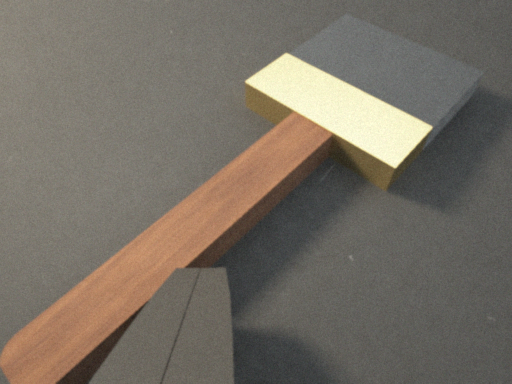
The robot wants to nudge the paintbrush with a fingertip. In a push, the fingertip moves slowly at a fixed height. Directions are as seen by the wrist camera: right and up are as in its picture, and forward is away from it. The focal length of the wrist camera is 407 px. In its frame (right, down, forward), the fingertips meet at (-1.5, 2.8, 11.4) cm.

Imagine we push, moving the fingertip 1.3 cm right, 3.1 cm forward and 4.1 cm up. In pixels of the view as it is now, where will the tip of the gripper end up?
(250, 156)

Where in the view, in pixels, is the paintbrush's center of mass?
(315, 129)

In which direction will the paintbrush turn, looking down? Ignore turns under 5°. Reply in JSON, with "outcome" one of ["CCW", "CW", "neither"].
{"outcome": "CW"}
